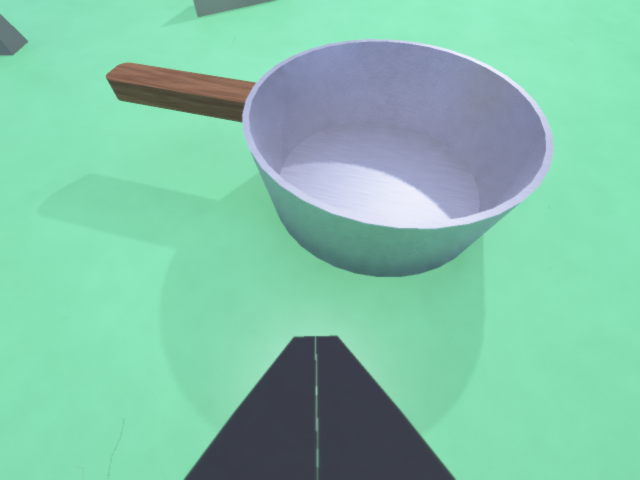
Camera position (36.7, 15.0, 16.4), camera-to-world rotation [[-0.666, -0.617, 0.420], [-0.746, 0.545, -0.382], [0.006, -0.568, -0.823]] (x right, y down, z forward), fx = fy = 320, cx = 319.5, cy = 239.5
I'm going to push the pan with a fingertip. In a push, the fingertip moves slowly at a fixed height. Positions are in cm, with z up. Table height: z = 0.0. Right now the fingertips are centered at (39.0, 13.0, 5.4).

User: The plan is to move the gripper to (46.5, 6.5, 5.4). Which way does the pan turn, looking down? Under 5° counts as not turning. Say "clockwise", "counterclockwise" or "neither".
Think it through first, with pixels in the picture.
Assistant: The push goes from (315, 351) to (313, 153).
In the picture, it goes mostly up.
The center of mass is at (373, 161). Projected to the push's height, it's at (381, 117).
The push's line passes left of the center of mass.
Pushing up, left of the center of mass, turns it clockwise.
Answer: clockwise
